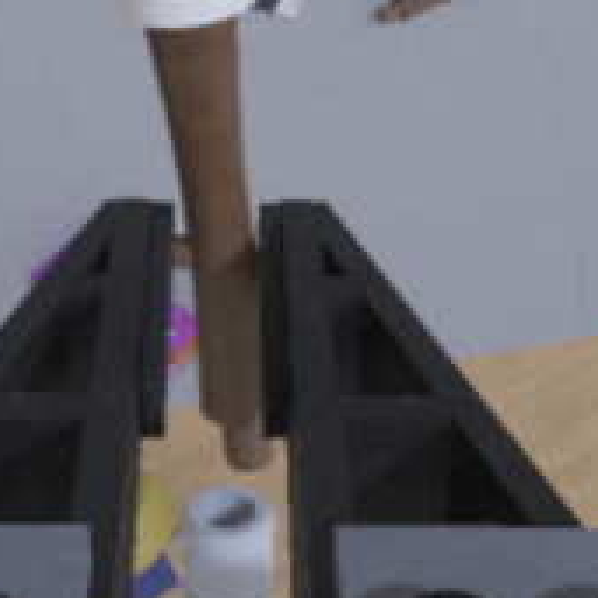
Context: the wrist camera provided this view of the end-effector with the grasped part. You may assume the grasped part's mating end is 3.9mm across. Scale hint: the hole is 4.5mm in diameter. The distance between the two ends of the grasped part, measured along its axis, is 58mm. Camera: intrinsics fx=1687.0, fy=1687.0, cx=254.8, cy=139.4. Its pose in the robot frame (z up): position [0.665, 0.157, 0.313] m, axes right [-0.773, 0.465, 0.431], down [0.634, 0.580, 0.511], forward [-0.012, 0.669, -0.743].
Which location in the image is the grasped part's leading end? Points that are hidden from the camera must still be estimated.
(250, 457)
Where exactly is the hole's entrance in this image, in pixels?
(227, 509)
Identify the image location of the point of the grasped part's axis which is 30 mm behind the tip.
(202, 107)
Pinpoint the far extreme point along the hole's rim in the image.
(228, 492)
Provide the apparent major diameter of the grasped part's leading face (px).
51 px
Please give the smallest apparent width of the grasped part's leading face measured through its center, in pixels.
32 px
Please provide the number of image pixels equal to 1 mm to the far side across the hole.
7.7
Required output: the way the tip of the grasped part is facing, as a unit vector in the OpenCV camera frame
[0.11, 0.88, 0.46]
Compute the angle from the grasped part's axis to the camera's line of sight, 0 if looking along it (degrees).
52.3 deg
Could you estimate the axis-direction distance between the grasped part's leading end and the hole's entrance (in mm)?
5.0 mm
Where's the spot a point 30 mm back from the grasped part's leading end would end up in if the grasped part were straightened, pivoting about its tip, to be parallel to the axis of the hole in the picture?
(258, 94)
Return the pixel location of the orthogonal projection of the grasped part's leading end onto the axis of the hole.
(228, 455)
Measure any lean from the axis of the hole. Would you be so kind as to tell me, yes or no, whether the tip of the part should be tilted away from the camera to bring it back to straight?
No
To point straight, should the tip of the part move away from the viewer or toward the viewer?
toward
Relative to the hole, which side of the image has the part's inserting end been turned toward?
Right
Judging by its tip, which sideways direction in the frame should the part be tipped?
Left
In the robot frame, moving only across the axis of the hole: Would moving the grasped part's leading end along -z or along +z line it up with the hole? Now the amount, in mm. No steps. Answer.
-z, 0.8 mm
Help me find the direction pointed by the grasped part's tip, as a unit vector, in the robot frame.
[0.47, 0.87, 0.16]
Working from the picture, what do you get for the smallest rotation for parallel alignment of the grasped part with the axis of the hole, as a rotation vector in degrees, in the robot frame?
[1, 1, -8]
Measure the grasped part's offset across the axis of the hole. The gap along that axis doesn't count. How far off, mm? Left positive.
-1.7 mm
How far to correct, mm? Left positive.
1.7 mm
